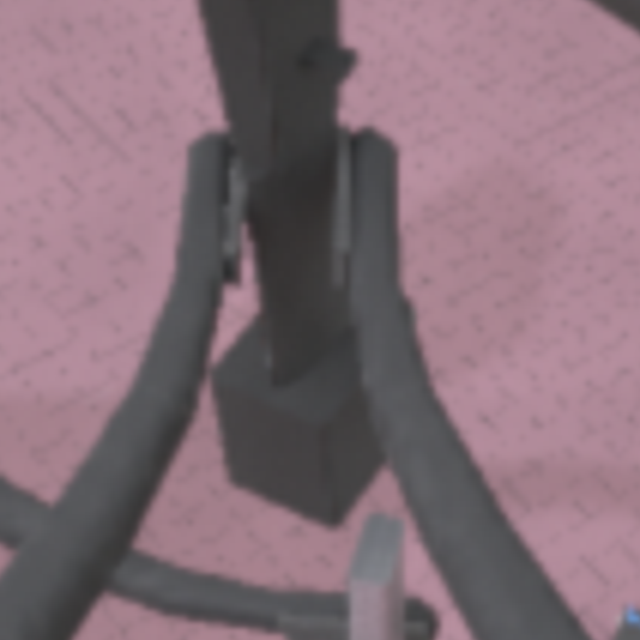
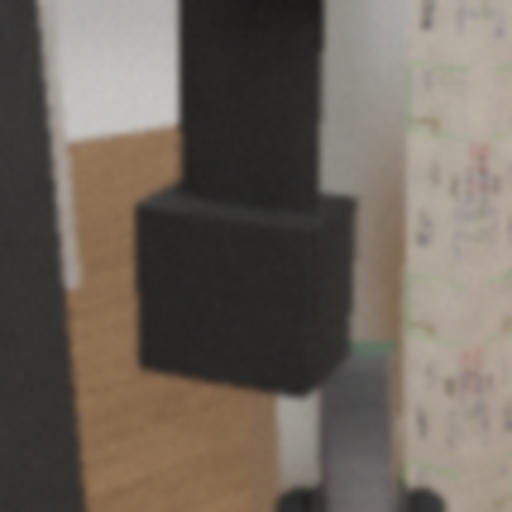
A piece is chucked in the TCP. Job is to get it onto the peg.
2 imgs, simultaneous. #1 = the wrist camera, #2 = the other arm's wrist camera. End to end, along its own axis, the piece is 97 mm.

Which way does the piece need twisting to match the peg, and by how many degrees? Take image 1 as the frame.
Counterclockwise, 16°
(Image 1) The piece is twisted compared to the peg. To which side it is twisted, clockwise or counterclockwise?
Clockwise
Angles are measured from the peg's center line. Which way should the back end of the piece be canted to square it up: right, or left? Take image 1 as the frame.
It should be canted right.
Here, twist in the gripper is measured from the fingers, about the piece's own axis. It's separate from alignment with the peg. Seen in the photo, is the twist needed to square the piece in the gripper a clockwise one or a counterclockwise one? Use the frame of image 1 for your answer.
It's a counterclockwise twist.
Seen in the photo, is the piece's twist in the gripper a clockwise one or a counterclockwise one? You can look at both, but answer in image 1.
It's a clockwise twist.
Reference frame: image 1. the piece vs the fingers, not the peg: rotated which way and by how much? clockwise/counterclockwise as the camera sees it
clockwise, 31°
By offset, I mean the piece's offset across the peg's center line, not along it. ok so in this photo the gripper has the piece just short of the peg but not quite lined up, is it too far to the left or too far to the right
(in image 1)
too far to the left
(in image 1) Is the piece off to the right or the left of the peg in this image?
The left
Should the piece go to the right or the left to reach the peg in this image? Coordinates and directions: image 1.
The right
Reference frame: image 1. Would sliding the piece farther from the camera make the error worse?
Yes
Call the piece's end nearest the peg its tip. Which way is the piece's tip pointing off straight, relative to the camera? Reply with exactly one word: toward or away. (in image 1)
away
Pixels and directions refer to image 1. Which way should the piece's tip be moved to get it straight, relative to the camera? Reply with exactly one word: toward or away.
toward
